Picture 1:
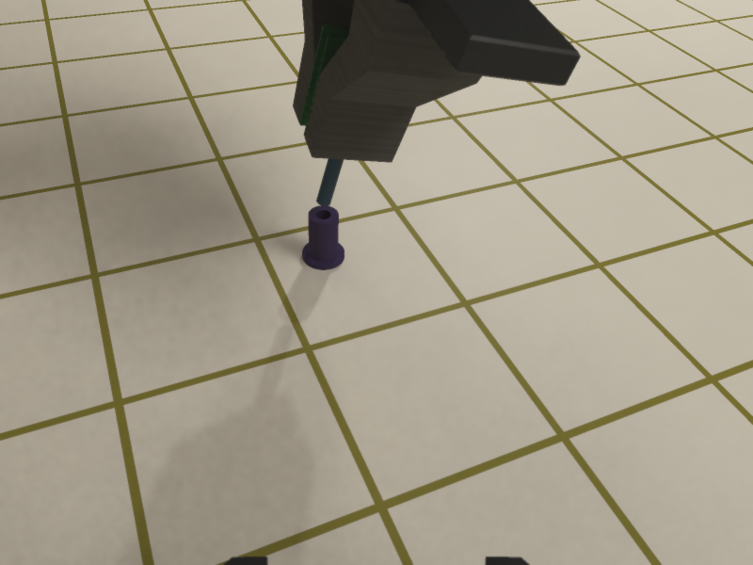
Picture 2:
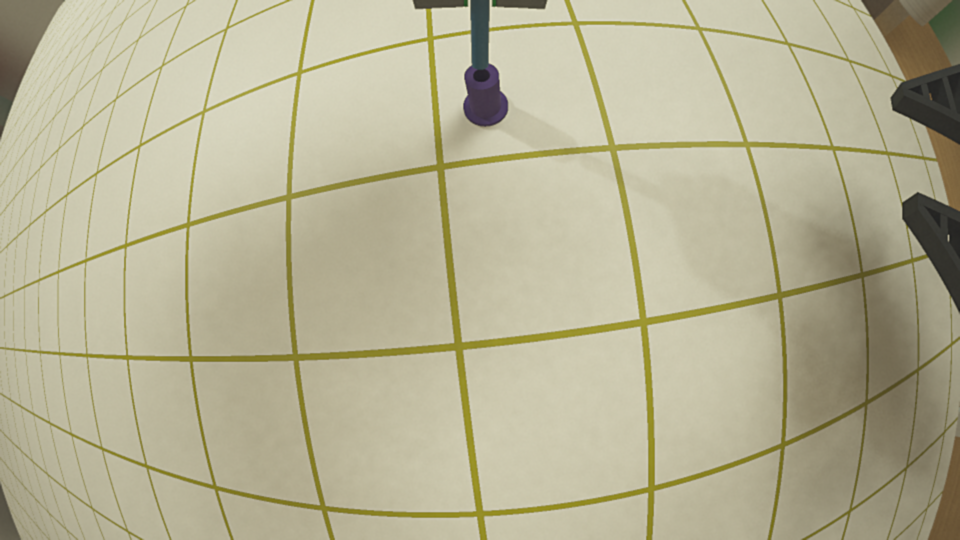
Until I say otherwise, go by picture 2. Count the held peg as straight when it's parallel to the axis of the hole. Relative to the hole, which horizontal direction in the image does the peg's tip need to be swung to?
Right
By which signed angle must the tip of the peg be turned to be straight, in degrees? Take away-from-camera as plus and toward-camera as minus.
+11.8°
